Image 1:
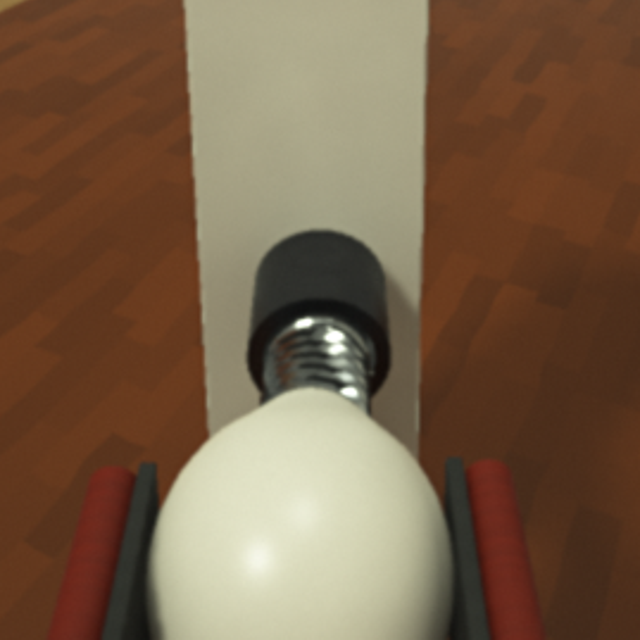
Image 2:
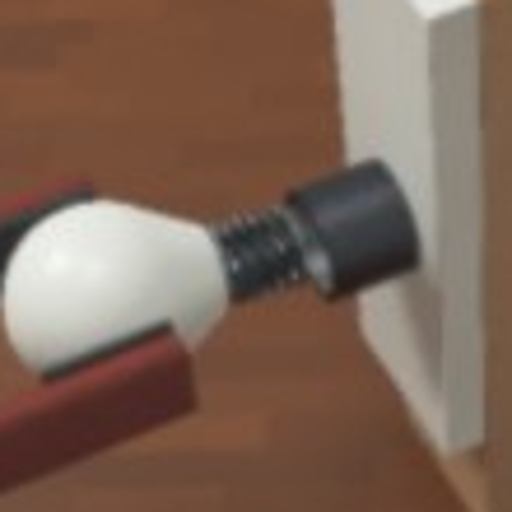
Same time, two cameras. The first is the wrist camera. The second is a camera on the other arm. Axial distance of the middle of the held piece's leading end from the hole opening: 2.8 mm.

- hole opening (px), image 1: [319, 358]
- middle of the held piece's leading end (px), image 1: [319, 360]
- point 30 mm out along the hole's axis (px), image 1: [316, 564]
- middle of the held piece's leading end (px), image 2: [294, 244]
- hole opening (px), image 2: [310, 247]
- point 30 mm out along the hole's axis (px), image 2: [138, 316]
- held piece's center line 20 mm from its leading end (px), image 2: [175, 280]
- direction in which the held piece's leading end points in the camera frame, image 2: [0.92, -0.29, 0.25]
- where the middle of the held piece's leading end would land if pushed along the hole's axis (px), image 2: [309, 238]
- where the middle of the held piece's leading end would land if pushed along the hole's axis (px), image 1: [319, 345]

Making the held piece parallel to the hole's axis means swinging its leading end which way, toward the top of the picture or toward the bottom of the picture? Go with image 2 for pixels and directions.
up

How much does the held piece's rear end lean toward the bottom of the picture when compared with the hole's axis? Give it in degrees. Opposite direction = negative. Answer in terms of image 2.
-5

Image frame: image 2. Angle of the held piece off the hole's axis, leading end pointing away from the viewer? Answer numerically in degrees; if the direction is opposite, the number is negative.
+1

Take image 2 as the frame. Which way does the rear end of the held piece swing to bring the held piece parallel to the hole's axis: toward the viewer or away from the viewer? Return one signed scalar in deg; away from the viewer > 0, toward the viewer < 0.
+1

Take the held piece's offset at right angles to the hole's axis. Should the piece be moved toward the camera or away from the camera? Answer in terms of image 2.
away from the camera

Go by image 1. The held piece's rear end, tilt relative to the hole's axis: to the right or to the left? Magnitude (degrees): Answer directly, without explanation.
3 degrees left

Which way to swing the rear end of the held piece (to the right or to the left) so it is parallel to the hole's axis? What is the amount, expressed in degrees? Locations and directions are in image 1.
3 degrees right
